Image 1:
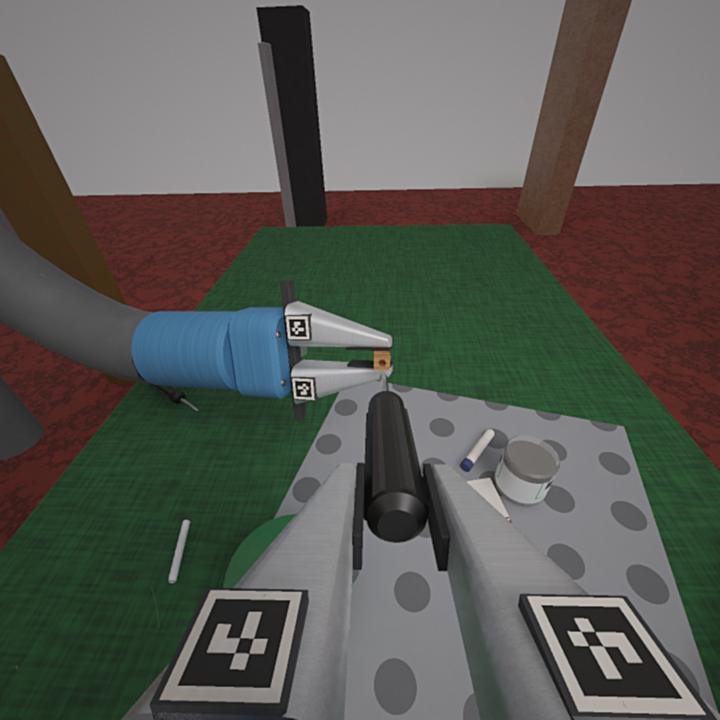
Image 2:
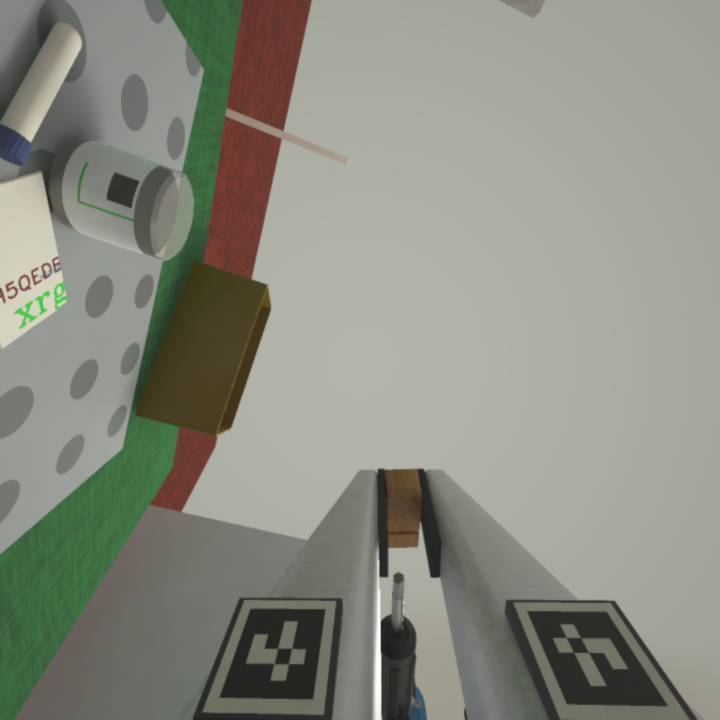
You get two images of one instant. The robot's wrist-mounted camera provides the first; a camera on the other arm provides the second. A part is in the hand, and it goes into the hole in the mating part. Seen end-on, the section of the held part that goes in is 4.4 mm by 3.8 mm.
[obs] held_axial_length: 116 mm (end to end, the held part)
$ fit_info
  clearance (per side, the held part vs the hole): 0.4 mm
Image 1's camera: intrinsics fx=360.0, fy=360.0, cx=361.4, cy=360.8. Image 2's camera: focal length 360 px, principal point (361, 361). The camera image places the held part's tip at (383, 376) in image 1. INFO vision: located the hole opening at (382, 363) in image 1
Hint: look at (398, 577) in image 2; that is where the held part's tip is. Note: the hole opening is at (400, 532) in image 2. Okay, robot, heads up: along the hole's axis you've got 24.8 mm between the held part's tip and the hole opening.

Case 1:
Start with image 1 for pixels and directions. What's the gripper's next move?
It's lined up and straight, so slide it straight in.
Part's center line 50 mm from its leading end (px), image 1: (386, 415)
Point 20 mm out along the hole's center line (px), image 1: (383, 373)
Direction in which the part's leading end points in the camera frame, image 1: [0.03, -0.30, 0.95]
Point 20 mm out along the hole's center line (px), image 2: (399, 569)
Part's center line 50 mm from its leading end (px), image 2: (395, 645)
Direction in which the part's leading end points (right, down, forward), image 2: [-0.03, -0.87, -0.50]
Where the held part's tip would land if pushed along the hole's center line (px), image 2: (400, 532)
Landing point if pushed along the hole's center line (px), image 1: (382, 363)
